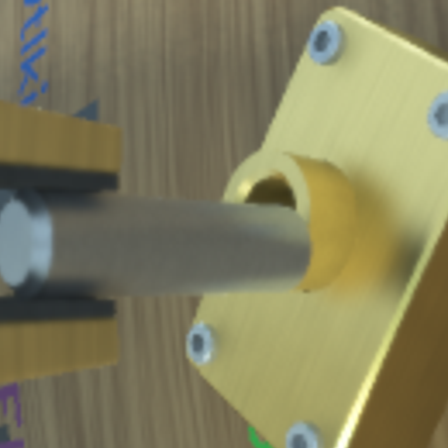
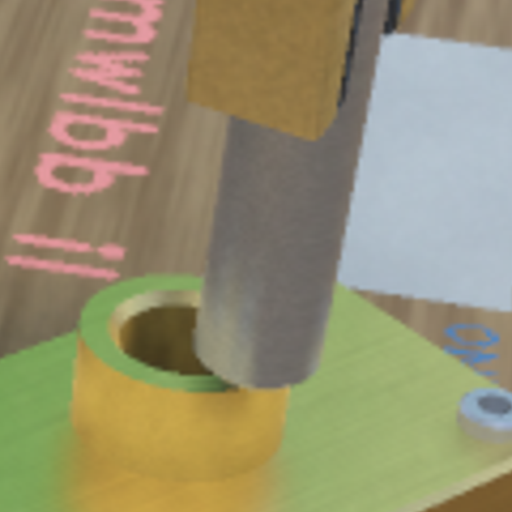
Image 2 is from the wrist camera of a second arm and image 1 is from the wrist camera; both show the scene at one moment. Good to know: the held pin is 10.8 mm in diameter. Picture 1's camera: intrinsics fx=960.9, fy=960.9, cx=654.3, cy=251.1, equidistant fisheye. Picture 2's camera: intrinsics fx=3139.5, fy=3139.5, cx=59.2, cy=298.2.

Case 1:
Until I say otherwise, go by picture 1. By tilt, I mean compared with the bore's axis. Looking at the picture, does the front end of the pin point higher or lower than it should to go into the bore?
higher

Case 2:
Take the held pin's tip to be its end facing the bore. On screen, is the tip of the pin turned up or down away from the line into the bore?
up

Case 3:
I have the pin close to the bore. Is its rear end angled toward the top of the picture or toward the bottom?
Bottom

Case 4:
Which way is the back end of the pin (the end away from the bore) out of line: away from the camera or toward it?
Toward it

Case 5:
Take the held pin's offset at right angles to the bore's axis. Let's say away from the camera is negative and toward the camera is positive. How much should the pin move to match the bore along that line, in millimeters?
-7.8 mm

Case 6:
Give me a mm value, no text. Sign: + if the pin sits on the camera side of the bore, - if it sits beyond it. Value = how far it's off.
7.8

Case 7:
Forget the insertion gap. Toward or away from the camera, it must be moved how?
Away from the camera

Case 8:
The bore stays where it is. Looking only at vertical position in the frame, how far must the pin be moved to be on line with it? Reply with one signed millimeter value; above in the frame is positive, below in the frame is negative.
+3.5 mm
